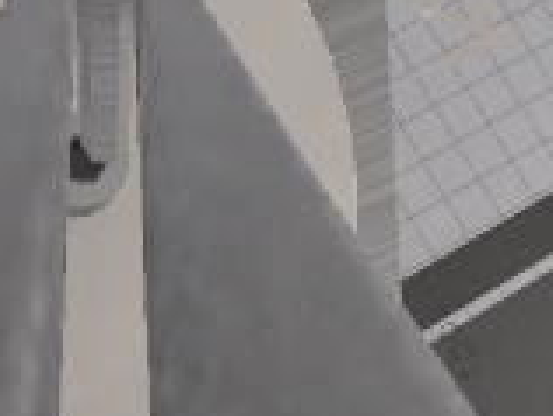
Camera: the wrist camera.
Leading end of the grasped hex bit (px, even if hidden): [105, 145]
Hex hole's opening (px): [82, 158]
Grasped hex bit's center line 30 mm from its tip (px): [105, 27]
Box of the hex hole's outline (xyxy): [60, 137, 104, 179]
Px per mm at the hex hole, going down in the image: 6.4
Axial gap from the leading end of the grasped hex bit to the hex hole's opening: 22.8 mm
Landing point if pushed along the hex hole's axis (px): [81, 178]
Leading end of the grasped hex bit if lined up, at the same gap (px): [105, 123]

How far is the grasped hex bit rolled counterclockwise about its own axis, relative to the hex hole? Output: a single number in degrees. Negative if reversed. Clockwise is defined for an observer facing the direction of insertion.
0

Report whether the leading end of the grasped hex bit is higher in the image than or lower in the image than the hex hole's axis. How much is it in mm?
Lower, 3.1 mm

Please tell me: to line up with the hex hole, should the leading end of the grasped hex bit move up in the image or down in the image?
Up

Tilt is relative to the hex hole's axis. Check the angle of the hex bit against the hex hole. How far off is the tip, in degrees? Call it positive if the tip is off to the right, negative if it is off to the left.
+9°

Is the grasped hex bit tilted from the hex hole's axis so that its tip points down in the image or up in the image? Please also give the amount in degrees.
Down, 16 deg

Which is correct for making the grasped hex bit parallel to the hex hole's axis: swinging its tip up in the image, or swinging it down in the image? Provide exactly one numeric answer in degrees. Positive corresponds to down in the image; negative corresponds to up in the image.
-16
